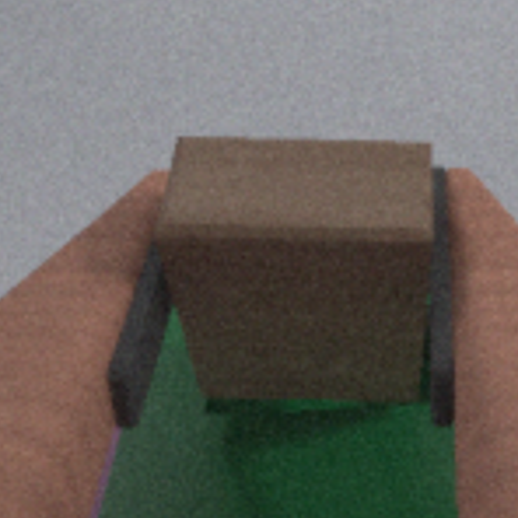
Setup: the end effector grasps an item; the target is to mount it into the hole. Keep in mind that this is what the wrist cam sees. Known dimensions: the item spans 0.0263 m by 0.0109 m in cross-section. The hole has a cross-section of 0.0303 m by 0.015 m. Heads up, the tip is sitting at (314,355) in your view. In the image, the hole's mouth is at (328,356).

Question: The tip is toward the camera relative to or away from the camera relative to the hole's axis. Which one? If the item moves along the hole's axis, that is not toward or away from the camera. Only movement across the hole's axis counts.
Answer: toward

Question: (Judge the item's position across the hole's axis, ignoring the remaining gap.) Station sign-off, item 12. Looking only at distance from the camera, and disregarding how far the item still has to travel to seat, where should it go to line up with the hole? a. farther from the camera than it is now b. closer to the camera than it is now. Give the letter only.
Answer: a

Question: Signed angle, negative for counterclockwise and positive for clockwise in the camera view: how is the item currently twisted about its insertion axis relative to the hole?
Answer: 3°

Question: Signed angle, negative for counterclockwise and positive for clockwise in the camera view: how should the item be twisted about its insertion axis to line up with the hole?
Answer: -3°
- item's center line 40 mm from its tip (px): (299,184)
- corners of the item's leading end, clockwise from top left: (223,316), (410,320), (410,396), (211,392)
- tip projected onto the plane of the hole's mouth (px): (315,377)
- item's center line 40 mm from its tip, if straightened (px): (295,97)
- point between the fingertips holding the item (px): (312,188)
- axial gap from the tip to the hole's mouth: 4.0 mm

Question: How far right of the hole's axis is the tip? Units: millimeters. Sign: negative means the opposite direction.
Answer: -1.8

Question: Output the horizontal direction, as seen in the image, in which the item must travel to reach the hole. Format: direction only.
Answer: right

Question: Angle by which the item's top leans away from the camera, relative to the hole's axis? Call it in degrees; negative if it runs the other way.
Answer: -17
